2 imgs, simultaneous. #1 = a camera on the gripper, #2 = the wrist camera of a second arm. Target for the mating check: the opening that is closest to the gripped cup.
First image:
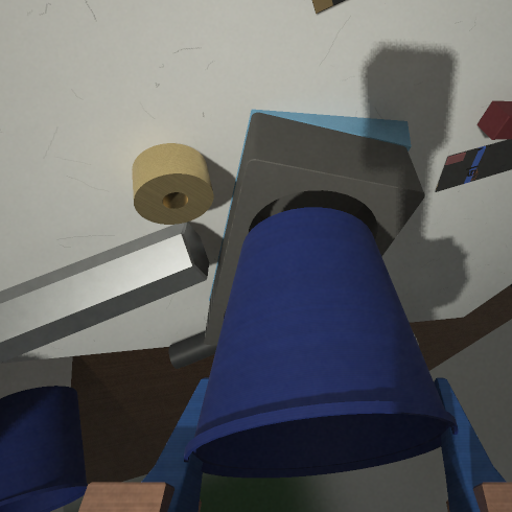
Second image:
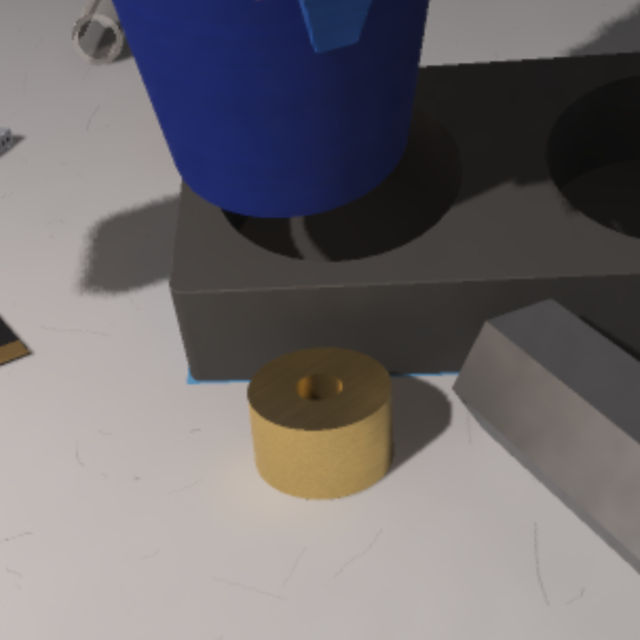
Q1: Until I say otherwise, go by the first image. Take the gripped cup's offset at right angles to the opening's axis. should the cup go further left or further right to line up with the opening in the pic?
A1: further right

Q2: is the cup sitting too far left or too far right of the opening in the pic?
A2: too far left

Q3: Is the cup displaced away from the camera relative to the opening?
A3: No

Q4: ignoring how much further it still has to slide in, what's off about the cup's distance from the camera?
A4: it's too close
